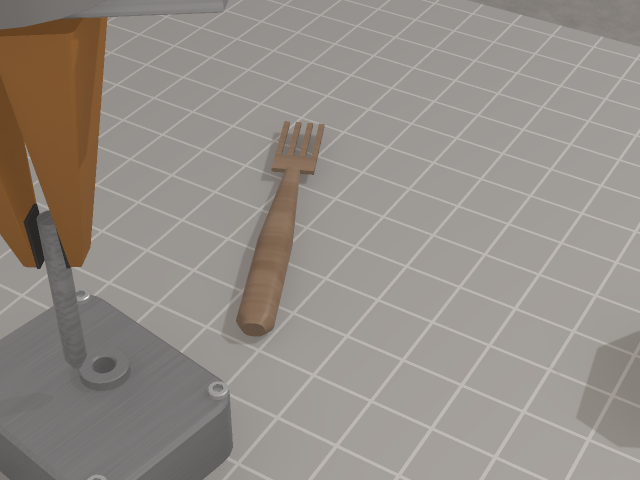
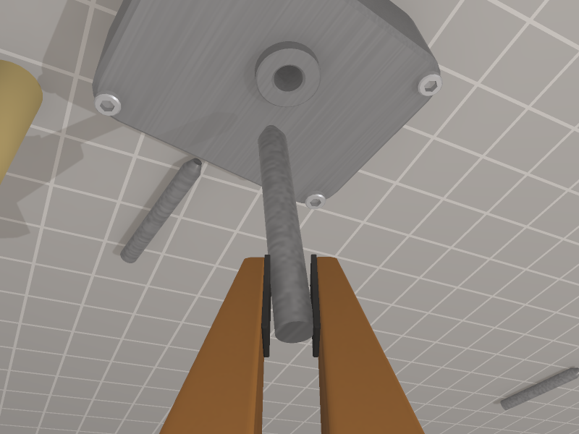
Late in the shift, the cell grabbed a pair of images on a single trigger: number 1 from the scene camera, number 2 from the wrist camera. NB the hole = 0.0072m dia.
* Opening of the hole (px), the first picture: (103, 363)
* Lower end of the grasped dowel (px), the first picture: (77, 364)
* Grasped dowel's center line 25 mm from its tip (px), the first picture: (65, 304)
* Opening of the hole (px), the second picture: (288, 80)
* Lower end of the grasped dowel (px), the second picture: (271, 130)
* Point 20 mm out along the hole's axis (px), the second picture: (297, 128)
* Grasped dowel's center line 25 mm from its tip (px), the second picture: (279, 200)
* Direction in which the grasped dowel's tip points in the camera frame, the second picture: [-0.10, -0.72, 0.69]
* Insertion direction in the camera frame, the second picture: [-0.10, -0.72, 0.69]
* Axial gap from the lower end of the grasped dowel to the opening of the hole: 8.0 mm
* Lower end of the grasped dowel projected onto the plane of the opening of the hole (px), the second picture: (268, 111)
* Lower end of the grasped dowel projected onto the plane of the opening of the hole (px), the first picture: (80, 383)

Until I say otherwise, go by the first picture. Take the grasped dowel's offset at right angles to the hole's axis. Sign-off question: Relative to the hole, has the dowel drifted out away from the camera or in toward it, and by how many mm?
In toward the camera, 6.4 mm

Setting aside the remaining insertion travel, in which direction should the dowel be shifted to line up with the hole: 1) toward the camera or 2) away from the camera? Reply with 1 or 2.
2
